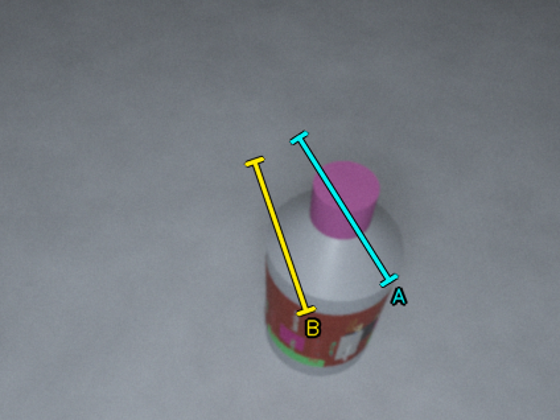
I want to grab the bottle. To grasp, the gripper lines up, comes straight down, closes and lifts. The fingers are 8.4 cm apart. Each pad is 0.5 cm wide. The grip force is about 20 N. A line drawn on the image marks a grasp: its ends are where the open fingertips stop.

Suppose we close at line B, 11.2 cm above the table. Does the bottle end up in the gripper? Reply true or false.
false
